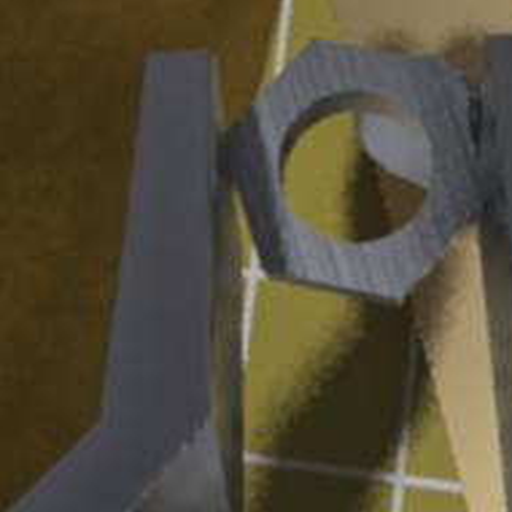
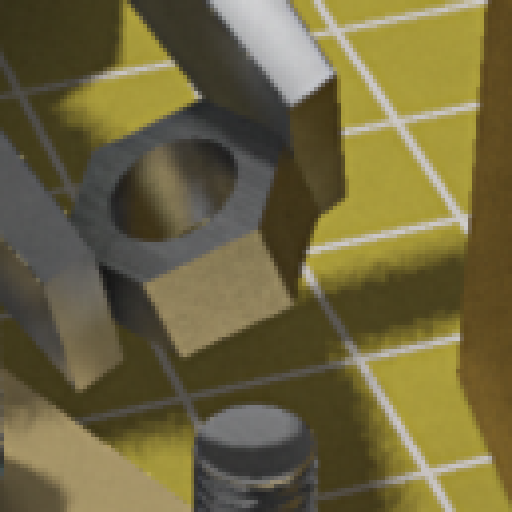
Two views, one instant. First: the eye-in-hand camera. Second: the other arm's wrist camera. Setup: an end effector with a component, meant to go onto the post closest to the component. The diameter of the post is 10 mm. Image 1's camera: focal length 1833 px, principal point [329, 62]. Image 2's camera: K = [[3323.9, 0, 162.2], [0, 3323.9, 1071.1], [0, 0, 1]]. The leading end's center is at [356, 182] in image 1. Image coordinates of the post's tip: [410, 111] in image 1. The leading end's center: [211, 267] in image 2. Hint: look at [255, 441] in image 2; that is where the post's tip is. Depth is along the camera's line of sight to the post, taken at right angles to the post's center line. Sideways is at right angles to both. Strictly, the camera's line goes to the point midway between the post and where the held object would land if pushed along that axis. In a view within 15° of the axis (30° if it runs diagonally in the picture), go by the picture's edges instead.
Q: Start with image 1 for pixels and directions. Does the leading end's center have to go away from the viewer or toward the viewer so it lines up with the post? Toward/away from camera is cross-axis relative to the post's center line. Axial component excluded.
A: away
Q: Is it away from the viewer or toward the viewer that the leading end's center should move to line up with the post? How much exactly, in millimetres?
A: 3.5 mm away
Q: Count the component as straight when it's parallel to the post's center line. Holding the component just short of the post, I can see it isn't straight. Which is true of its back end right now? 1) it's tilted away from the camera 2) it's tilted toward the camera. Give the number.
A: 2
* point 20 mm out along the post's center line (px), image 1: [307, 58]
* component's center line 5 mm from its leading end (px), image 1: [355, 173]
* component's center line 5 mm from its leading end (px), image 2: [189, 222]
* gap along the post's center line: 11.7 mm
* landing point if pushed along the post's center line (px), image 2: [210, 389]
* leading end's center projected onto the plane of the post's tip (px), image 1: [413, 205]
